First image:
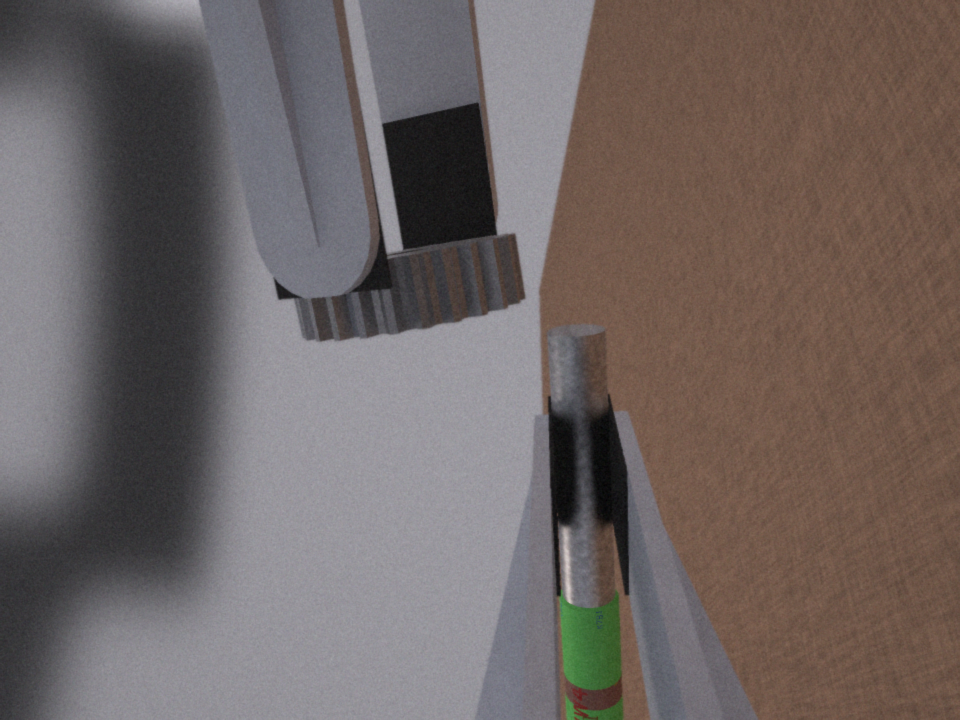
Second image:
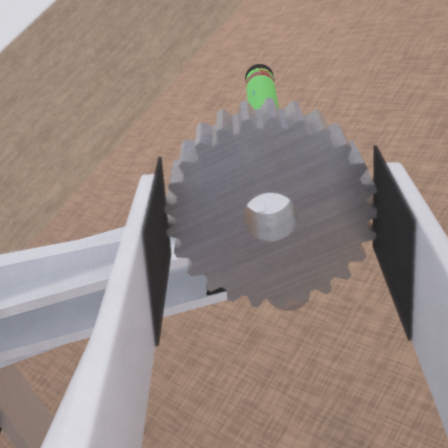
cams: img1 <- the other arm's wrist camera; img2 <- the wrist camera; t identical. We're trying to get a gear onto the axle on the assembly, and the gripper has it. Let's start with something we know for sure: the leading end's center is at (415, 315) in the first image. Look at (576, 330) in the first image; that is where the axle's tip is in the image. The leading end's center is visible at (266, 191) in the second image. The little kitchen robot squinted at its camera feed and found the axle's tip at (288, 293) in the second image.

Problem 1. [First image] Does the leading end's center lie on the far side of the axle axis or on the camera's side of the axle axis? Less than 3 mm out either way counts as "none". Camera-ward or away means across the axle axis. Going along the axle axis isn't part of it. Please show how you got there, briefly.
The first image: leading end at (415, 315), axle at (576, 330)
The second image: leading end at (266, 191), axle at (288, 293)
Let g be the gap along the axis, d the offset away from the first image's camera, and s the offset to the right in the first image
s ≈ -29.9 mm
In the first image it looks 4.5 mm out along the axis: 0.98 g + 0.21 d + 0.02 s = 4.5
In the second image it looks -1.7 mm across the axis (right is positive): 0.94 d + 0.35 s = -1.7
Solving: g = 3.2 mm, d = 9.3 mm
Final answer: Far side
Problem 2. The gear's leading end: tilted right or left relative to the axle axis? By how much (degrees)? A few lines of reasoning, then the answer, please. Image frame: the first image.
Leading end at (415, 315)
10 mm back along its center line: (405, 264)
If it were straight, that would be at (409, 264)
The difference has a component of 4.6 px left
At about 5.22 px/mm, that's 4.6 / 5.22 = 0.9 mm
Its back end leans asin(0.9 / 10) = 5° that way, so its leading end points right
Final answer: 5 degrees right
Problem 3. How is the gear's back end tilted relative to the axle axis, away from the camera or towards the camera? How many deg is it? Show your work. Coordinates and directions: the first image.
If it were straight, the gear would be seen about 80° from end-on
It's seen about 83° from end-on
Its back end leans 83 - 80 = 3° away from the camera, so its leading end points towards the camera
Final answer: 3 degrees away
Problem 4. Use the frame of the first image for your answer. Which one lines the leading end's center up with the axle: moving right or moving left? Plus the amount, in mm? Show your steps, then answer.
Leading end at (415, 315), axle at (576, 330)
Gap along the axis ≈ 3.4 mm
Pushed straight on, it lands at (416, 332)
Its miss has a component of 158.6 px left
Scale that way ≈ 5.3 px/mm
Offset = 158.6 / 5.3 = 29.9 mm
Final answer: 29.9 mm right
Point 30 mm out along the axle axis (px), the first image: (567, 159)
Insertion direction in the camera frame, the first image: [0.08, 0.97, 0.24]
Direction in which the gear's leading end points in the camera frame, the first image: [0.17, 0.97, 0.19]
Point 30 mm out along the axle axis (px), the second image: (300, 388)
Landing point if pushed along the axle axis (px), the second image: (265, 184)
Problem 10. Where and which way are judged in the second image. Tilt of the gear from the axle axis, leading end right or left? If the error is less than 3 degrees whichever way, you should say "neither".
neither
